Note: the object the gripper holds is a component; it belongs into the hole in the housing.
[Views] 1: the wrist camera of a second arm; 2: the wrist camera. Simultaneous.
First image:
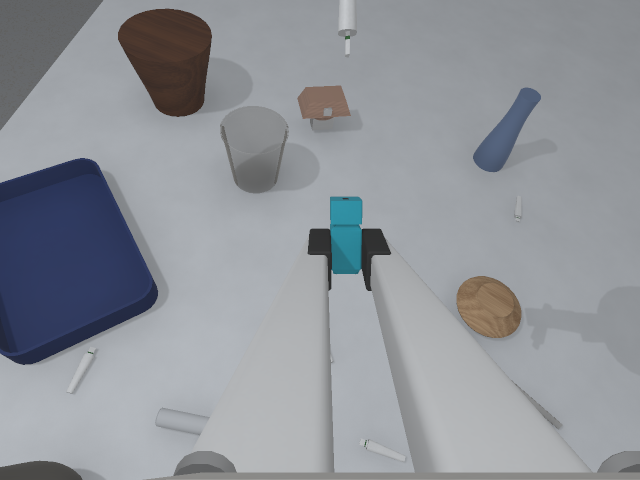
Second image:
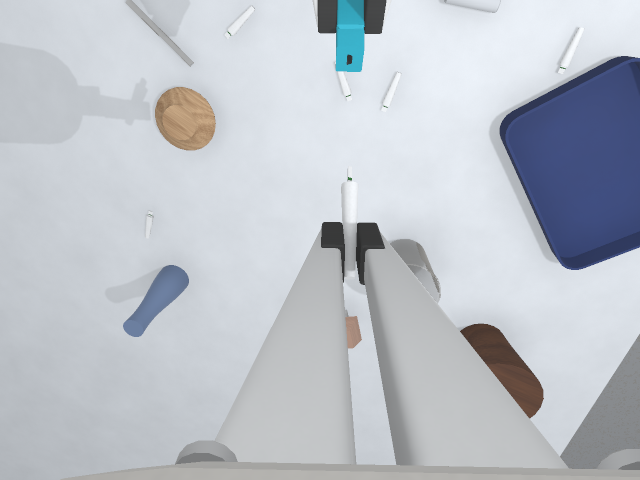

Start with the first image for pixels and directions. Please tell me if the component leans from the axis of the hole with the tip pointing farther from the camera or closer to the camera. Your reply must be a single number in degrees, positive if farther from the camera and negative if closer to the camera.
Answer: 0
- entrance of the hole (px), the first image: (345, 198)
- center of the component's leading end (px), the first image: (347, 55)
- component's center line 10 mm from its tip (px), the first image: (347, 20)
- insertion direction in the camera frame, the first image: [0.00, 0.98, 0.19]
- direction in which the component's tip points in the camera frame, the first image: [0.00, 0.98, 0.19]
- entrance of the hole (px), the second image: (349, 59)
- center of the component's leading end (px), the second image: (349, 168)
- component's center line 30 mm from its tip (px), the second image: (349, 255)
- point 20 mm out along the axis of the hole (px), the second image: (349, 107)
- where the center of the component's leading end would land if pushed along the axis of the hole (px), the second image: (349, 59)
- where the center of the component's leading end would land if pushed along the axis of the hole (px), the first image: (345, 198)
